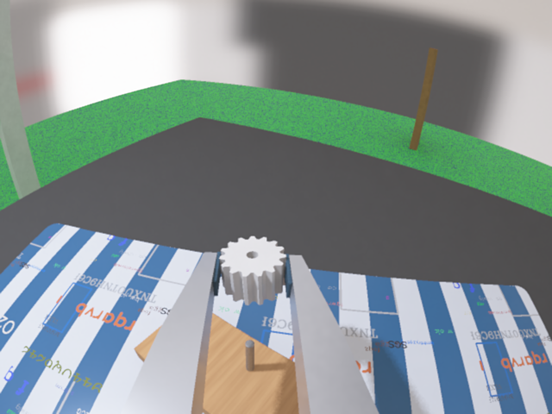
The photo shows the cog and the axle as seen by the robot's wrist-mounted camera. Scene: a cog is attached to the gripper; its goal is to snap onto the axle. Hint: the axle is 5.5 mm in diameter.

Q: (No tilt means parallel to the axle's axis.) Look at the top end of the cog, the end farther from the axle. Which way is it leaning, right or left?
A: Left

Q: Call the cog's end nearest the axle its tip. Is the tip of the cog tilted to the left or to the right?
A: The tip is tilted to the right.

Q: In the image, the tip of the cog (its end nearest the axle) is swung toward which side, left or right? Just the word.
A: right

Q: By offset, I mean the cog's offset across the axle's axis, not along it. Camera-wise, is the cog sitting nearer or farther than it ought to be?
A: farther

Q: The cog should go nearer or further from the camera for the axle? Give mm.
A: Nearer, 15.3 mm.

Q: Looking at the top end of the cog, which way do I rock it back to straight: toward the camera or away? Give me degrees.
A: Toward the camera, 5°

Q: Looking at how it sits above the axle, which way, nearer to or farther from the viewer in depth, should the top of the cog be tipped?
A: Toward the viewer

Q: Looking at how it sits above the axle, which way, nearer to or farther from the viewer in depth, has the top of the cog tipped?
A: Away from the viewer

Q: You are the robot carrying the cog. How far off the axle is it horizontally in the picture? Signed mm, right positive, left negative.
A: +2.0 mm

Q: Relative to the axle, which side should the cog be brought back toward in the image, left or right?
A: Left
